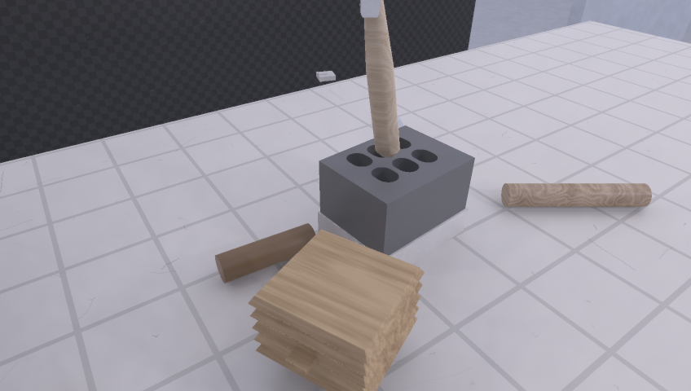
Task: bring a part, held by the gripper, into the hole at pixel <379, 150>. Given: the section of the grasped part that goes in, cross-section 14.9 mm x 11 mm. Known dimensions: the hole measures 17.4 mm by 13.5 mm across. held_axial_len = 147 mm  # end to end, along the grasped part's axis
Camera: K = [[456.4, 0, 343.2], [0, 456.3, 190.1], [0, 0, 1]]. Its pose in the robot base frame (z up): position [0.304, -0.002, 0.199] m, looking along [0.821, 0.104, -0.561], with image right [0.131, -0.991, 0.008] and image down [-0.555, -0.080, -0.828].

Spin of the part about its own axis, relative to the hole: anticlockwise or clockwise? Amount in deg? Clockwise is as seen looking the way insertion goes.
Anticlockwise, 23.7 deg
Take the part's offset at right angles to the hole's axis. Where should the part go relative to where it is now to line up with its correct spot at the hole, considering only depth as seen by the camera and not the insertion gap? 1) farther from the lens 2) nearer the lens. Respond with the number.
1
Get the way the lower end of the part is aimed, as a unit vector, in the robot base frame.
[0.14, -0.13, -0.98]
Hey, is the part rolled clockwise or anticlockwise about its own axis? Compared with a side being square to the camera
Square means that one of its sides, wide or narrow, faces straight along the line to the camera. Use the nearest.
Clockwise
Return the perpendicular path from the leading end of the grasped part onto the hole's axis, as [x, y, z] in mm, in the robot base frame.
[15.0, 5.6, 0.0]
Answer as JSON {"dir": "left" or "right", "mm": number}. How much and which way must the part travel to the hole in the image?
{"dir": "left", "mm": 5.2}
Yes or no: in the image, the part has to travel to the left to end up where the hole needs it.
Yes
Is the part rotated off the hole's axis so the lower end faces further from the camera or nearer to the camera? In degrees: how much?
Further, 7.8 deg
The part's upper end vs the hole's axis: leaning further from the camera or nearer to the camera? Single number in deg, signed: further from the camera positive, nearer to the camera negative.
-7.8
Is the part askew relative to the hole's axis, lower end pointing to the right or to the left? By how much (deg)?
Right, 7.7 deg
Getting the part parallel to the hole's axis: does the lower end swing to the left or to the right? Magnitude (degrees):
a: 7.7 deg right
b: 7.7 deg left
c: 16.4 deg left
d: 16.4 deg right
b
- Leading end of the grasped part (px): [387, 154]
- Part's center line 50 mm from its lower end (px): [380, 78]
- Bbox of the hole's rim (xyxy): [366, 144, 392, 157]
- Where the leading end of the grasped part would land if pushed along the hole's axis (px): [387, 163]
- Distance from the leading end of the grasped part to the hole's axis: 16.0 mm
